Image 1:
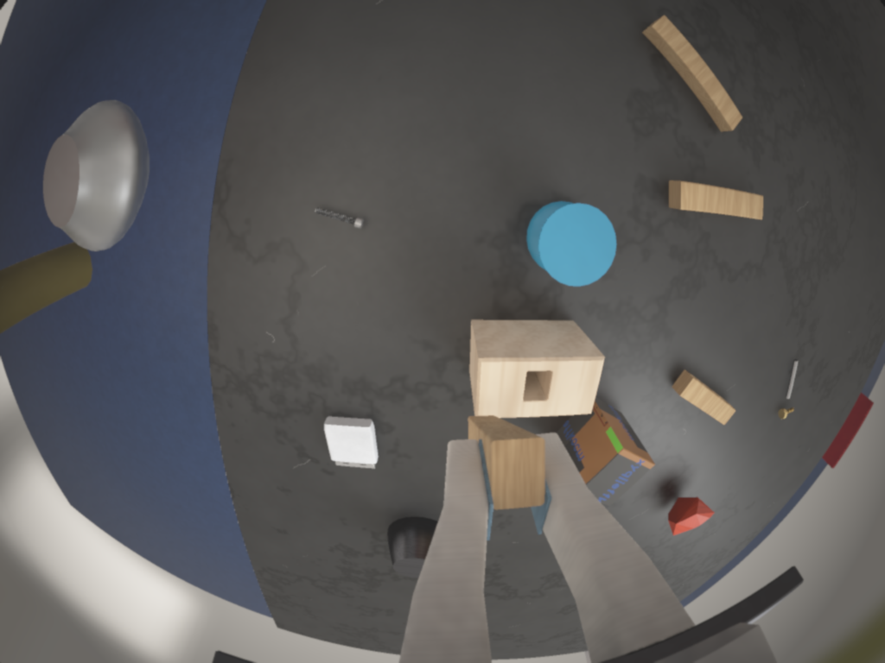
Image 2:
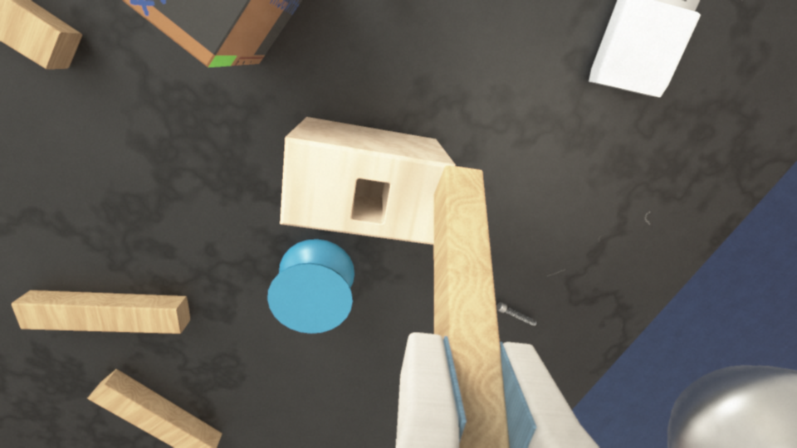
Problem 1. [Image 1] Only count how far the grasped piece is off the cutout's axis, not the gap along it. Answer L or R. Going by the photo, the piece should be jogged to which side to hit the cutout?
R
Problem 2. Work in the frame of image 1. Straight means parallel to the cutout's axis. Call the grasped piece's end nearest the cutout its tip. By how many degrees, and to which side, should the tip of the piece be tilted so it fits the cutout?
10° to the right
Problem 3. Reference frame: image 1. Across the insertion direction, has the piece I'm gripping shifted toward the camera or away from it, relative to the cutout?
It has shifted away from the camera.
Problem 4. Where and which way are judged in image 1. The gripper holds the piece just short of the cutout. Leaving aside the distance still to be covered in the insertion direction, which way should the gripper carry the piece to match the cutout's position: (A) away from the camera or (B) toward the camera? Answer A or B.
B
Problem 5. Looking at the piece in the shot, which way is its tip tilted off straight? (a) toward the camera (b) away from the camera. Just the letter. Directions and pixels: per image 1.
b
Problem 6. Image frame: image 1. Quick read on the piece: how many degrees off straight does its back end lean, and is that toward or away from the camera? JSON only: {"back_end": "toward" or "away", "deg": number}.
{"back_end": "toward", "deg": 32}
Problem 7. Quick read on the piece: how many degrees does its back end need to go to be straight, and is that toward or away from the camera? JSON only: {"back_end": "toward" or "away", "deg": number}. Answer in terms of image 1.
{"back_end": "away", "deg": 32}
